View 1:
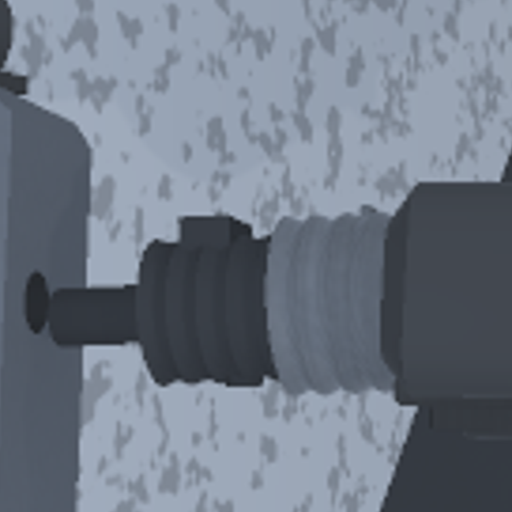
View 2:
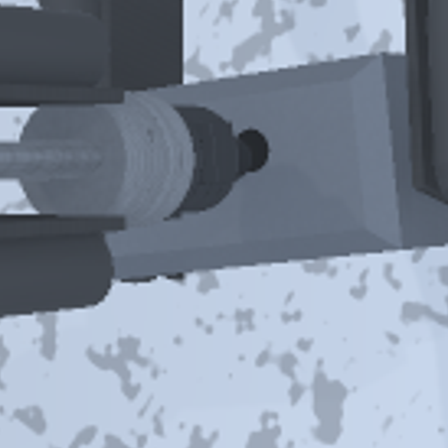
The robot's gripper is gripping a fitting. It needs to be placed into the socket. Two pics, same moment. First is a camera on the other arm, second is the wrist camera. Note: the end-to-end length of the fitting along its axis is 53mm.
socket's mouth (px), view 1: (36, 302)
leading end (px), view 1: (58, 318)
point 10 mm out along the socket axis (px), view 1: (168, 303)
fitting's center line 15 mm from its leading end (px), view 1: (257, 308)
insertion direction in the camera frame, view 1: [-0.98, -0.02, 0.21]
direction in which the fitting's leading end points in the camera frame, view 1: [-0.98, 0.04, 0.20]
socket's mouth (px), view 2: (250, 150)
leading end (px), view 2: (235, 158)
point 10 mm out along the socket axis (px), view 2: (192, 150)
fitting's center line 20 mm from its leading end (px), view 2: (120, 159)
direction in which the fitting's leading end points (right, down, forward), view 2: [0.41, -0.02, 0.91]
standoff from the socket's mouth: 1.4 mm
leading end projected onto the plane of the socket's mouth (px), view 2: (243, 158)
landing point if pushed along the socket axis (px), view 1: (40, 317)
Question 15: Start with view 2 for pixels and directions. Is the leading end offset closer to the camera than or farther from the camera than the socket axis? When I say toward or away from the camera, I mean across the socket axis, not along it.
farther
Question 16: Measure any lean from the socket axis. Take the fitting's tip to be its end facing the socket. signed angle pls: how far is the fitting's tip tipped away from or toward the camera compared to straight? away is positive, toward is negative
+3°
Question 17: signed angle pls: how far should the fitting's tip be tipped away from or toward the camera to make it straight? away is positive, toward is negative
-3°
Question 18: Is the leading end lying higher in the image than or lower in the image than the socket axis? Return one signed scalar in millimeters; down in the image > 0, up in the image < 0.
0.8
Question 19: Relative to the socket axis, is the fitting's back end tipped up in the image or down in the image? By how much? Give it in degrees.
0°
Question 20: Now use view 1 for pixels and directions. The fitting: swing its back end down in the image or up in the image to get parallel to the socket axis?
down
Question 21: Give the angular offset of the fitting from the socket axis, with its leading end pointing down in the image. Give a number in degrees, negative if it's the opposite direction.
3
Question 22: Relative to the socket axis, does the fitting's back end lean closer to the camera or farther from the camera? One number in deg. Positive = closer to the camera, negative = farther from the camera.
-1
